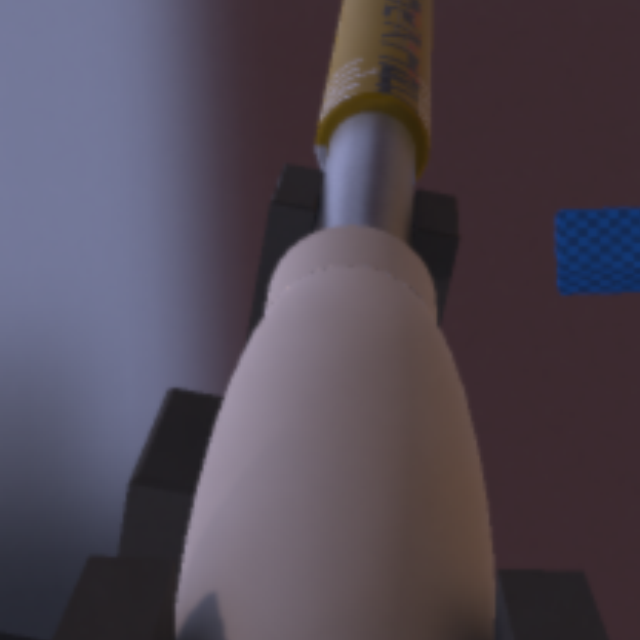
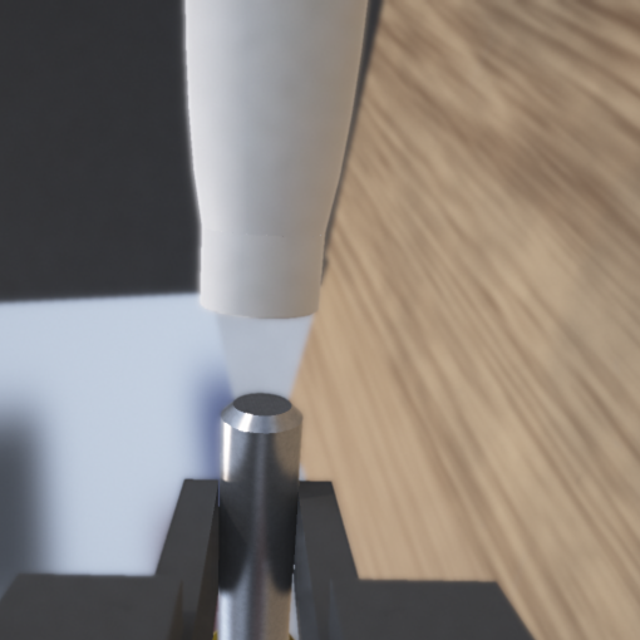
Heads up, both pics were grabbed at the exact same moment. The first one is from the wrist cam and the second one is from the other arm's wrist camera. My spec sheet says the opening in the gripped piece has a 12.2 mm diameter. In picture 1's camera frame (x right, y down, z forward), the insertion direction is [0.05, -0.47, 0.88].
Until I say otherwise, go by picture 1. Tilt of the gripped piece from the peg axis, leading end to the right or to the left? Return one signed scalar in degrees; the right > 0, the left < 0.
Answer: -1
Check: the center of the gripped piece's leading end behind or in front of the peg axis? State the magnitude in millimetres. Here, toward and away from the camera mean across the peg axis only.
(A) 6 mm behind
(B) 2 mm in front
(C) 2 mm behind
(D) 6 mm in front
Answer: D
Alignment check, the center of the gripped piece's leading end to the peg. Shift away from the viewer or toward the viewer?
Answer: Away
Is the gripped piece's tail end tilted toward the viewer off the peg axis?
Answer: Yes
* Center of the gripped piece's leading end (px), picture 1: [351, 302]
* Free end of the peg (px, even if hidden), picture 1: [356, 295]
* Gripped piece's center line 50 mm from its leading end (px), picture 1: [337, 584]
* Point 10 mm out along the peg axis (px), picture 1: [352, 338]
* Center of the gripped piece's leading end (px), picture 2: [259, 306]
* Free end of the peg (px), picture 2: [262, 403]
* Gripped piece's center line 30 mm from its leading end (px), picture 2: [272, 76]
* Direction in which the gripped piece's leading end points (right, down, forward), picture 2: [-0.05, 0.95, 0.31]
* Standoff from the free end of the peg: 13 mm
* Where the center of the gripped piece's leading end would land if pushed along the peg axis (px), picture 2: [256, 388]
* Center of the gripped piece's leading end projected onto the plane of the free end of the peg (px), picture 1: [357, 249]
